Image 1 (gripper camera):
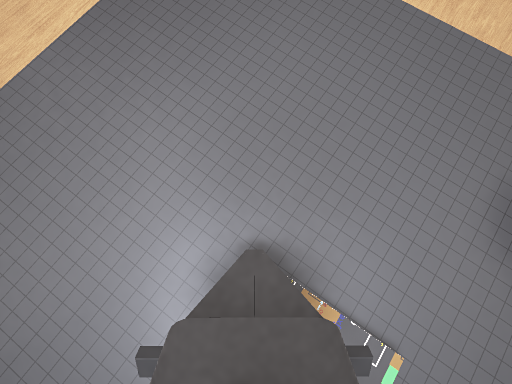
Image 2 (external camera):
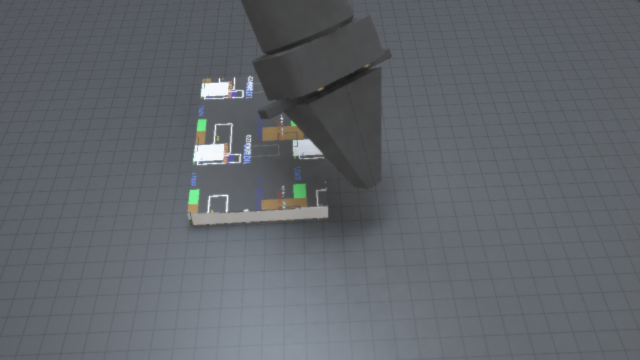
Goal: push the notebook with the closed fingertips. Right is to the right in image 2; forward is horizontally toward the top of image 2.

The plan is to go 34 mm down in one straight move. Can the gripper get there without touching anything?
No
